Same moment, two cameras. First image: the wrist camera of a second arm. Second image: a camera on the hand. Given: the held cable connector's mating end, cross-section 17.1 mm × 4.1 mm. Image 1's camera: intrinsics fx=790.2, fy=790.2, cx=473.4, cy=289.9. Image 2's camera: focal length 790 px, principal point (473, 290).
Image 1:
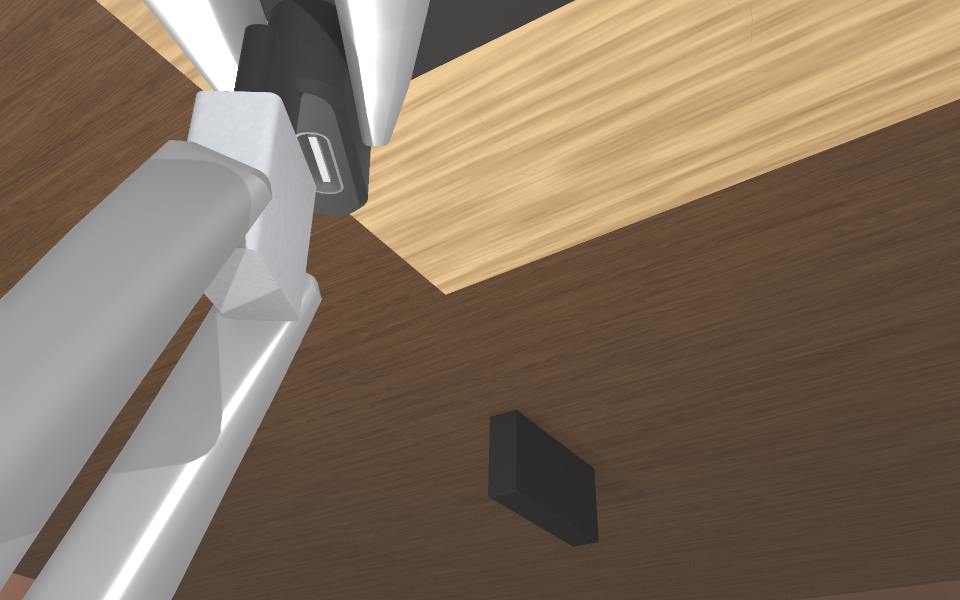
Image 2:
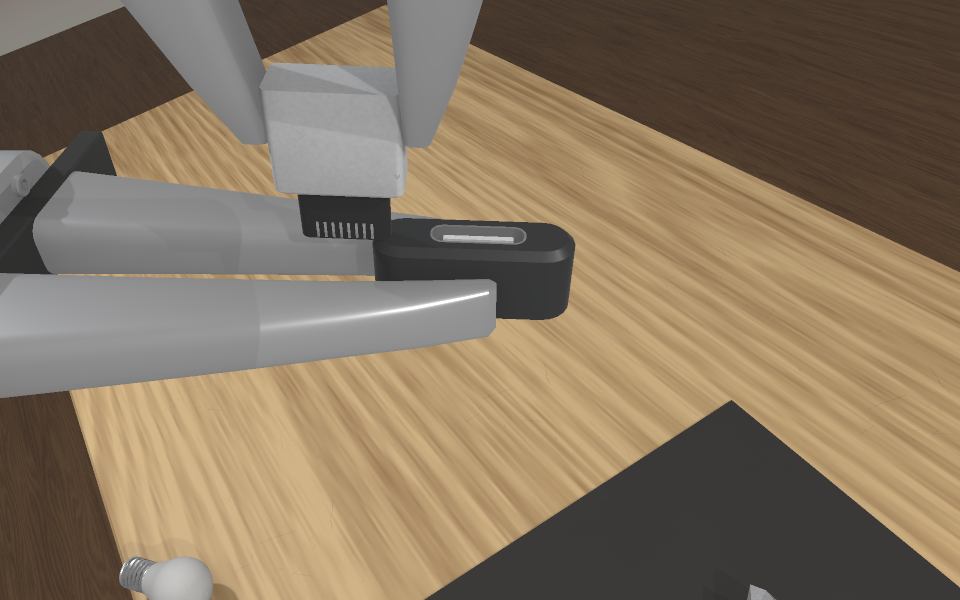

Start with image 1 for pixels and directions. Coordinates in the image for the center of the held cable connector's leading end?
(274, 66)

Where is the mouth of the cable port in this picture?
(319, 164)

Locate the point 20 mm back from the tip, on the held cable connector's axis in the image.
(253, 197)

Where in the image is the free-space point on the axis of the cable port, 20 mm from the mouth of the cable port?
(309, 276)

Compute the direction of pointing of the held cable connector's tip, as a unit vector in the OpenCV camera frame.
[0.04, -0.93, 0.37]

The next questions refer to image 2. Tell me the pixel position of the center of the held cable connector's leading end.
(347, 233)

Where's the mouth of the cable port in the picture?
(478, 234)

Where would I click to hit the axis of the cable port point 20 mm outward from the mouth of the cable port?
(481, 142)

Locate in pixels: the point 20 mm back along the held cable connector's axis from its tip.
(339, 142)

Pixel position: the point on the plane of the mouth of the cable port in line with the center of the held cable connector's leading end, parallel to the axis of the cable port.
(347, 234)

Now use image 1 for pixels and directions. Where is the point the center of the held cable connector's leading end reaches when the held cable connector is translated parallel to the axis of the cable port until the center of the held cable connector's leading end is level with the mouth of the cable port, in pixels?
(275, 64)

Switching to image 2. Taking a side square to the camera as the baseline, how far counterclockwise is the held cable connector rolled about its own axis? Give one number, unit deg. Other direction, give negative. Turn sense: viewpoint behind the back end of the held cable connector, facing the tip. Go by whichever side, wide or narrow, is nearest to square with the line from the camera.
-11

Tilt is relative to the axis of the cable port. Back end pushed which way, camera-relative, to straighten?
Away from the camera.
